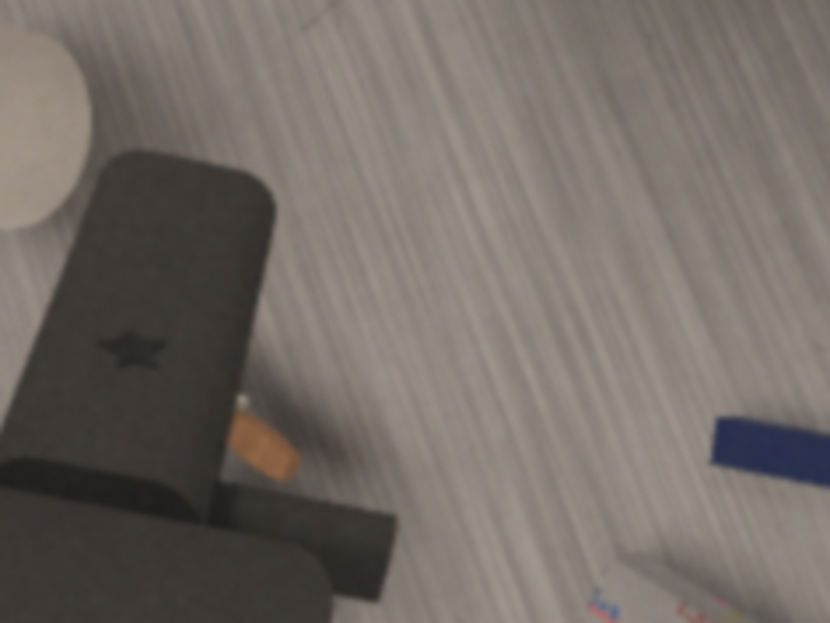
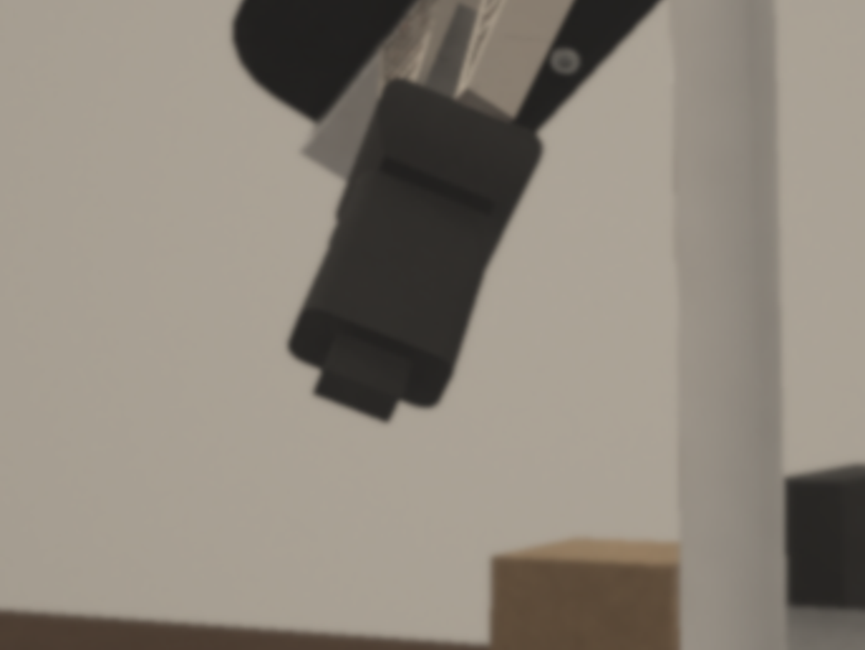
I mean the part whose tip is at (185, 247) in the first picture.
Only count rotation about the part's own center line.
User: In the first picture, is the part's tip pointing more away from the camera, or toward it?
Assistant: away
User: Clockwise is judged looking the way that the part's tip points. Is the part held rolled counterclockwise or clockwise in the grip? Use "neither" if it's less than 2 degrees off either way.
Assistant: clockwise
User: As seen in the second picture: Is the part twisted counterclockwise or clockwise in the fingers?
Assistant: counterclockwise
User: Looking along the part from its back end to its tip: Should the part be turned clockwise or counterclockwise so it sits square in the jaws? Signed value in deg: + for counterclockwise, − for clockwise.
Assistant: 14
